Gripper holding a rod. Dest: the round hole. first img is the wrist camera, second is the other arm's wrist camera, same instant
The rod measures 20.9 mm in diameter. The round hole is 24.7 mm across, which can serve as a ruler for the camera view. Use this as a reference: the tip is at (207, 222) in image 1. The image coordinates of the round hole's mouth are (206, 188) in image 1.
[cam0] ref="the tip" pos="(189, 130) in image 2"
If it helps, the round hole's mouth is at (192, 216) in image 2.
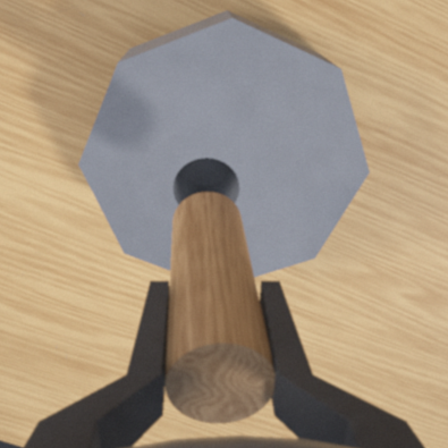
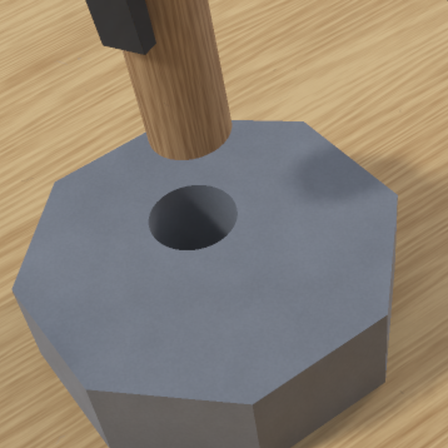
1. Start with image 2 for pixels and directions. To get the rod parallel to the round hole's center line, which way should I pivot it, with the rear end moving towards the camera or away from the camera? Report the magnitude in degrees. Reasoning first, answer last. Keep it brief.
Tip at (189, 130)
30 mm back along its center line: (165, 28)
If it were straight, that would be at (170, 26)
The difference has a component of 0.3 px towards the camera
At about 2.65 px/mm, that's 0.3 / 2.65 = 0.1 mm
Its rear end leans asin(0.1 / 30) = 0° that way
Final answer: 0°
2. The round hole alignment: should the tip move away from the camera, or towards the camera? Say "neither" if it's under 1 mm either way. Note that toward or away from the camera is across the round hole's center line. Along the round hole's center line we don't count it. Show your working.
Image 2: tip at (189, 130), round hole at (192, 216)
Image 1: tip at (207, 222), round hole at (206, 188)
Let g be the gap along the axis, d the offset away from image 2's camera, and s the offset to the right in image 2
s ≈ 3.5 mm
In image 2 it looks 20.8 mm out along the axis: 0.7 g + 0.71 d - 0.01 s = 20.8
In image 1 it looks -0.1 mm across the axis (right is positive): -0.79 d - 0.61 s = -0.1
Solving: g = 32.4 mm, d = -2.6 mm
Final answer: away
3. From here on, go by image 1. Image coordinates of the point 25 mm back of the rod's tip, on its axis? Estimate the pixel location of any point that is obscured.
(211, 275)
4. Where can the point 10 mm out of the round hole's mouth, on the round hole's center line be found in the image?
(206, 201)
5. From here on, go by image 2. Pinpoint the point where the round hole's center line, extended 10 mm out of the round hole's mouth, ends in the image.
(187, 190)
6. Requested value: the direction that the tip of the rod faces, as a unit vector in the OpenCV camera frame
[0.17, 0.61, 0.77]
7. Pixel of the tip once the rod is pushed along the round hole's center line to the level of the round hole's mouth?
(206, 221)
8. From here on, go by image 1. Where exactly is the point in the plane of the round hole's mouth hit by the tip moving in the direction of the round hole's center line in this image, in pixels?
(205, 177)
